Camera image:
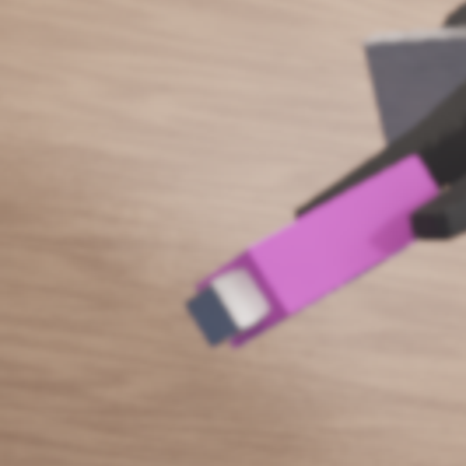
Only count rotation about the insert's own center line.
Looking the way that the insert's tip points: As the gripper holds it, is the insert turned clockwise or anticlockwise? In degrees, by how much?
clockwise, 26°
